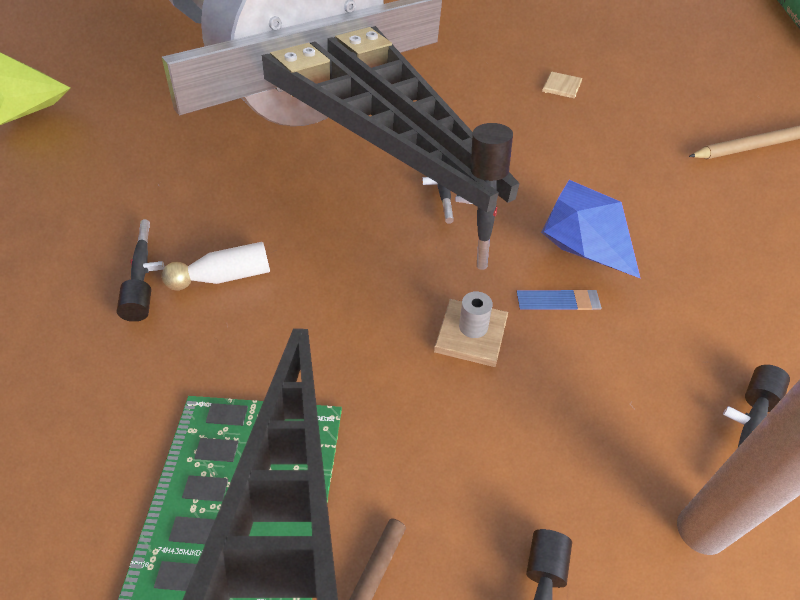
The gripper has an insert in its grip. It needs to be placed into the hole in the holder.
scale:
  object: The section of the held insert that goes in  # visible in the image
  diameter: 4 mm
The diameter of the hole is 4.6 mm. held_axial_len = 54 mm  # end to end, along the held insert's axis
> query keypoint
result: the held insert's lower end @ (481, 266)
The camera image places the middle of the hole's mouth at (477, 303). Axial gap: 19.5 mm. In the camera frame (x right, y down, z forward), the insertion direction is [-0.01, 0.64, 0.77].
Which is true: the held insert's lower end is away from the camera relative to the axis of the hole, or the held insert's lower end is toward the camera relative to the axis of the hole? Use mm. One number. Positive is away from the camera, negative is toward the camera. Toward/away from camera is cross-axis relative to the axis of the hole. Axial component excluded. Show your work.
Tip at (481, 266), hole at (477, 303)
Gap along the axis ≈ 19.5 mm
Pushed straight in, it lands at (476, 300)
Its miss has a component of 2.4 px away from the camera
Scale that way ≈ 1.98 px/mm
Offset = 2.4 / 1.98 = 1.2 mm
Answer: 1.2

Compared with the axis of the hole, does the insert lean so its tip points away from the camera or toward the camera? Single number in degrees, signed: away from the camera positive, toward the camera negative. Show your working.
If it were straight, the insert would be seen about 44° from end-on
It's seen about 48° from end-on
Its upper end leans 48 - 44 = 4° away from the camera, so its tip points toward the camera
Answer: -4
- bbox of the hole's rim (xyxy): [471, 298, 483, 307]
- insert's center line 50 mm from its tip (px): (491, 144)
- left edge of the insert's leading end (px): (476, 265)
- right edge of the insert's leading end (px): (487, 266)
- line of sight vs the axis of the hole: 40 degrees
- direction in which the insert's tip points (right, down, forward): [0.04, 0.70, 0.72]
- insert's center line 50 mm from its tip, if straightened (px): (500, 152)
